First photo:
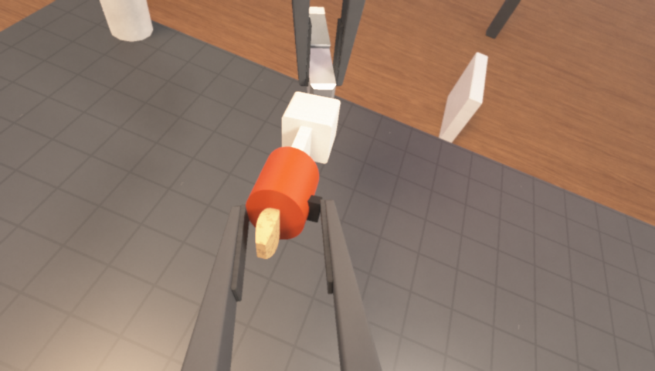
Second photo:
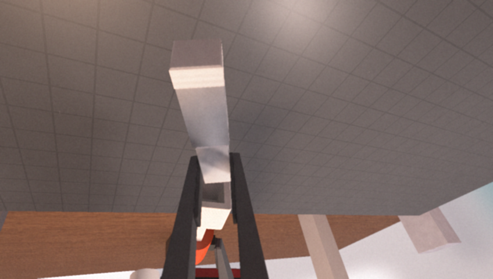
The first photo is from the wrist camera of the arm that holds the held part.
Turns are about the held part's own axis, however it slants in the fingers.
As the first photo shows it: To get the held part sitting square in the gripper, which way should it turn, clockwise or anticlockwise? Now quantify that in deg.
Anticlockwise, 6 deg
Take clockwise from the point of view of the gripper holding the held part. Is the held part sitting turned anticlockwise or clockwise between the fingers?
Clockwise
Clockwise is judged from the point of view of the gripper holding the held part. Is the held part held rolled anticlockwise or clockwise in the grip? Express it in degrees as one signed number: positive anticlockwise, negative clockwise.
-6
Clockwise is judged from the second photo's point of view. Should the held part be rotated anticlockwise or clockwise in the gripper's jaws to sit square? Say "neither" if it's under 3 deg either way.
Clockwise
